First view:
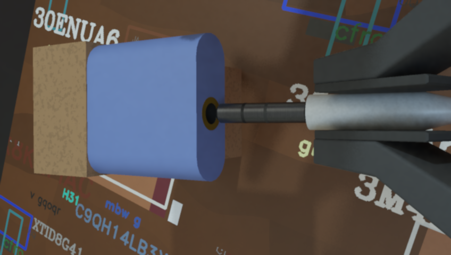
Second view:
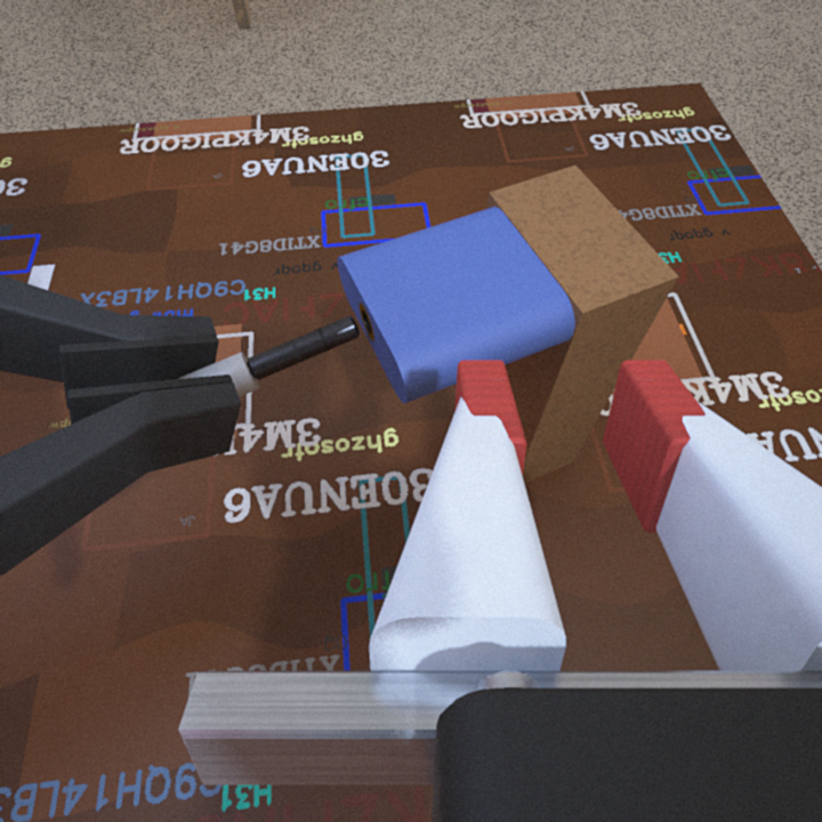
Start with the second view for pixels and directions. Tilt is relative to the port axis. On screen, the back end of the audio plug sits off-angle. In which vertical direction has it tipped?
Down
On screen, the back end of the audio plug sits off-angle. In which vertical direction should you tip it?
Up
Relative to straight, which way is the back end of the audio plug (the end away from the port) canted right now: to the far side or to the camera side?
Far side
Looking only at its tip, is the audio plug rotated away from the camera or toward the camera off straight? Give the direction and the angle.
Toward the camera, 4.6°
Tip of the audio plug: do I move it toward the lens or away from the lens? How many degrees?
Away from the lens, 4.6°
